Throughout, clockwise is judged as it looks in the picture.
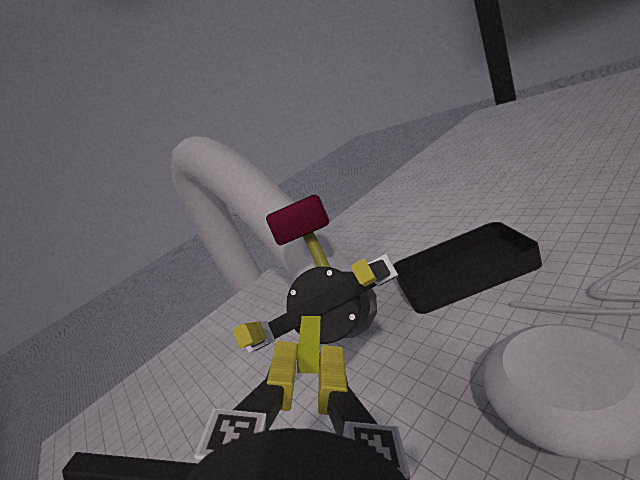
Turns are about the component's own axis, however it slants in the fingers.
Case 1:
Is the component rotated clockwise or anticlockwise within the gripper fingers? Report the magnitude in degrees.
anticlockwise, 6 degrees
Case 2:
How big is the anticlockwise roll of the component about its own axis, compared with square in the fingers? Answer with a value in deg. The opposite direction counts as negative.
+6
